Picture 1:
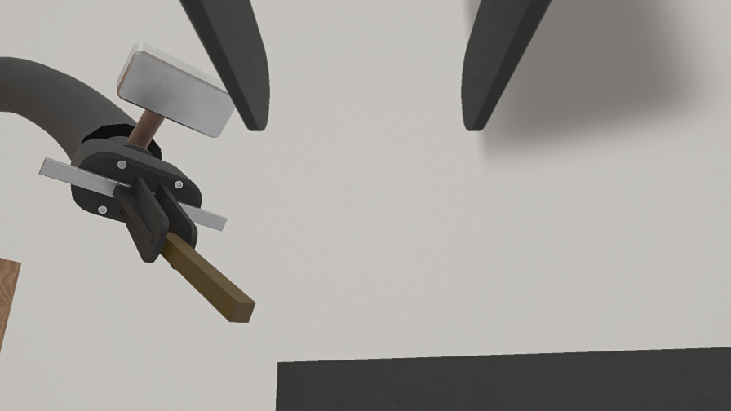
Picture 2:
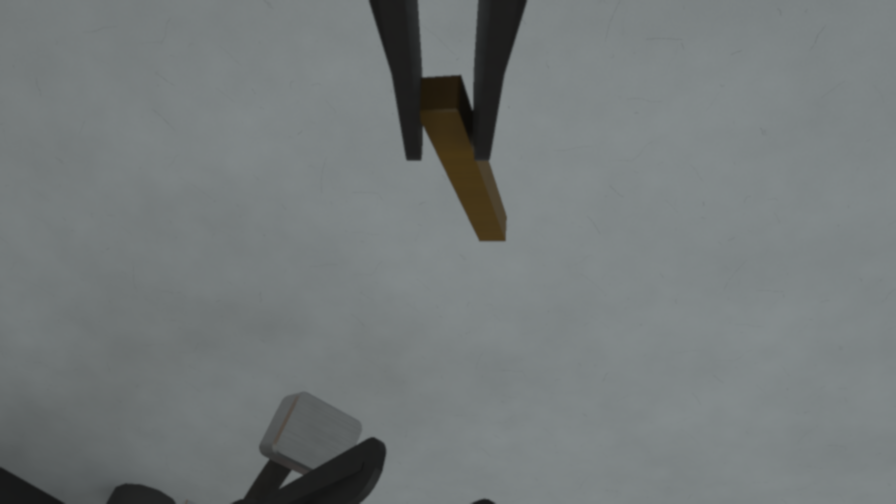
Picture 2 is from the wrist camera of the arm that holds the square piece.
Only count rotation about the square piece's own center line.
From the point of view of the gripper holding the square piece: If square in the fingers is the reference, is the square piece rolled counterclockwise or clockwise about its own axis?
Clockwise

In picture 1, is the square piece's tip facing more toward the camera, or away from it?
Toward

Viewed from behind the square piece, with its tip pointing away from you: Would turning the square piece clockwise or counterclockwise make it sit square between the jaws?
Counterclockwise
